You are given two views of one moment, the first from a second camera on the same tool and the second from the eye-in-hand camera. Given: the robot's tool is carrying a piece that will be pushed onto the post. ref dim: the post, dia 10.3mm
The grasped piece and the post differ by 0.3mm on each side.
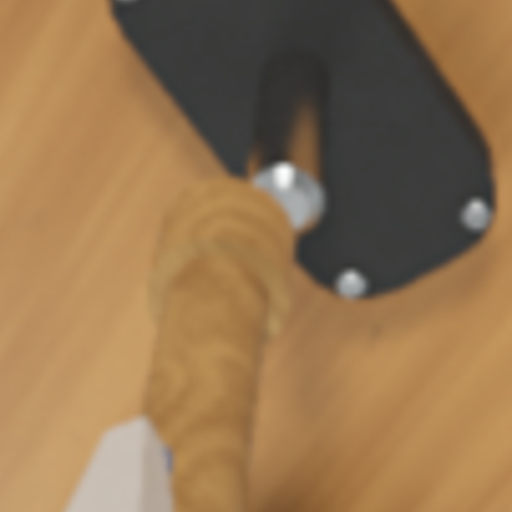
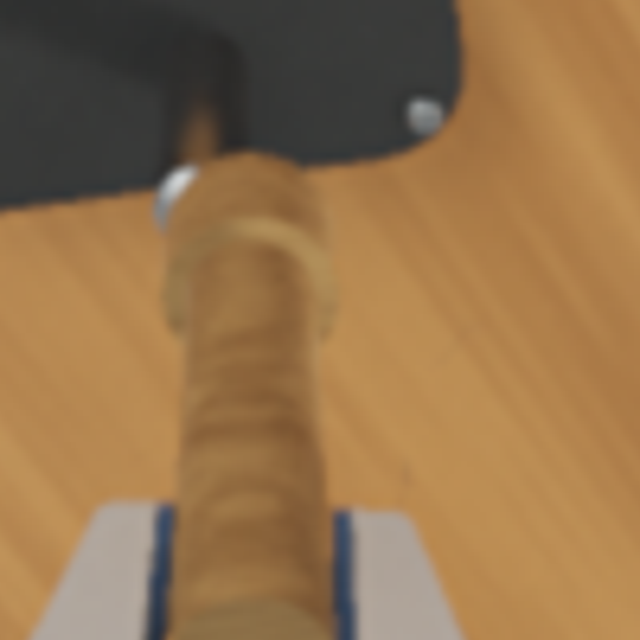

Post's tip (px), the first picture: [283, 208]
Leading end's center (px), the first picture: [227, 236]
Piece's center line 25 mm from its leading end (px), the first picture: [209, 347]
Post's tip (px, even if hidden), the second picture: [202, 219]
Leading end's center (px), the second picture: [250, 230]
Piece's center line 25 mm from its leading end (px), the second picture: [251, 350]
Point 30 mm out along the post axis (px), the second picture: [199, 362]
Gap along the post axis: 12.1 mm
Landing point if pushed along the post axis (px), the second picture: [249, 178]
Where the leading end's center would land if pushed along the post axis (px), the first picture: [233, 191]
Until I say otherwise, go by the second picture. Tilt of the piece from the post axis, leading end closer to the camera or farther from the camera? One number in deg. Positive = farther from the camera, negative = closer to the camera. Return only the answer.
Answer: 1
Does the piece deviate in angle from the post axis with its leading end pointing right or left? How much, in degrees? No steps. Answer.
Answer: 0°
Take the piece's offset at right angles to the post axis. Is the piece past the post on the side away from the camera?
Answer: No
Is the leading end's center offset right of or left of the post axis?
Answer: Right
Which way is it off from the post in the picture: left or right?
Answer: Right
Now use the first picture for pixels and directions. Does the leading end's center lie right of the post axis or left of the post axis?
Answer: Left
